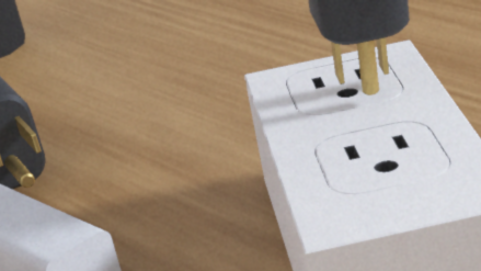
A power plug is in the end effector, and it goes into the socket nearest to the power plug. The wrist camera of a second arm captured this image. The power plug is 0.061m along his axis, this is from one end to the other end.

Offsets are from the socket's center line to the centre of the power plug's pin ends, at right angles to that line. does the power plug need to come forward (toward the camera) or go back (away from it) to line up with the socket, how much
back, 8.1 mm
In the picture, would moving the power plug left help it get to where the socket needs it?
Yes
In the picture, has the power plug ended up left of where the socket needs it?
No
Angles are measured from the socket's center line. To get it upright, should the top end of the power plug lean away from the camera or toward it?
away
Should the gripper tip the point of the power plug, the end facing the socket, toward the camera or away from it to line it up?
Toward the camera
